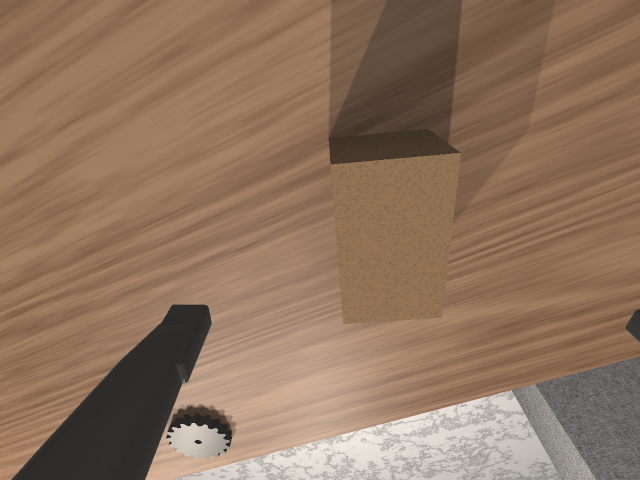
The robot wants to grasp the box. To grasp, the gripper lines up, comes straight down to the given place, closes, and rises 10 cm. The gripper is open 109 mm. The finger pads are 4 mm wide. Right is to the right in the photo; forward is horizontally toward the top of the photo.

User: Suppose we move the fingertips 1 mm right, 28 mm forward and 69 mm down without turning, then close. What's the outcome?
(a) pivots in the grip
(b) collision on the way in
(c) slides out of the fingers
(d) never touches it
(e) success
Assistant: e

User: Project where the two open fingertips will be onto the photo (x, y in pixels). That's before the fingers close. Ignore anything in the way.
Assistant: [251, 143] and [524, 145]

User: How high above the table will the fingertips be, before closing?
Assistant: 21 mm
